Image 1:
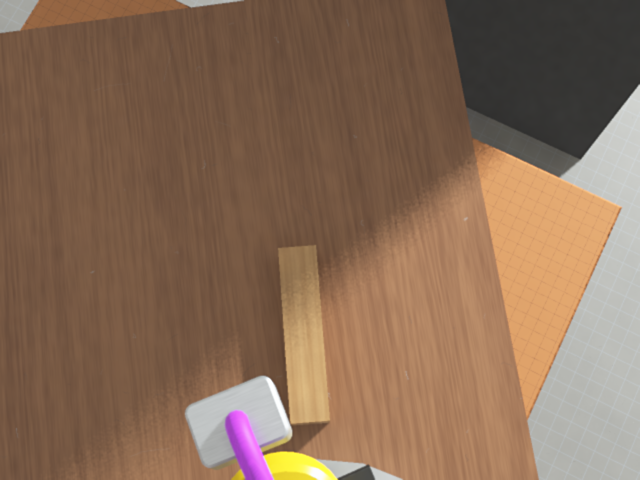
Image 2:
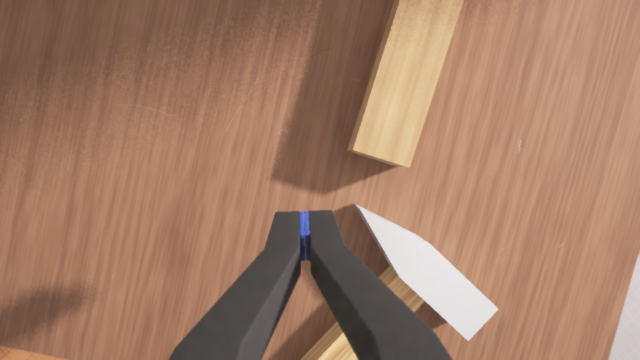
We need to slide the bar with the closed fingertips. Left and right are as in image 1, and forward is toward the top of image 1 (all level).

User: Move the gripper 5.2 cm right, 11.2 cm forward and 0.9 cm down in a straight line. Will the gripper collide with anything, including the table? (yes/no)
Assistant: no
